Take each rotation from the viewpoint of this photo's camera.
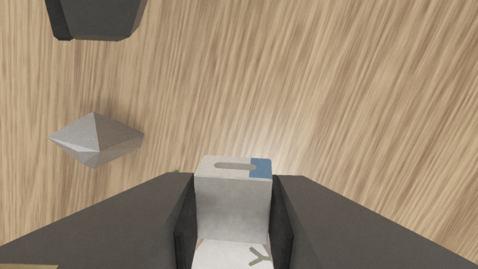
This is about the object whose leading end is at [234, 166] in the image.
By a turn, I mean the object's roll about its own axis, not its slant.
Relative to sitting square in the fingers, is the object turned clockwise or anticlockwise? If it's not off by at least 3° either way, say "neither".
clockwise
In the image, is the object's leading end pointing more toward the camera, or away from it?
toward
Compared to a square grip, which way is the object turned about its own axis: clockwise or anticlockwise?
clockwise
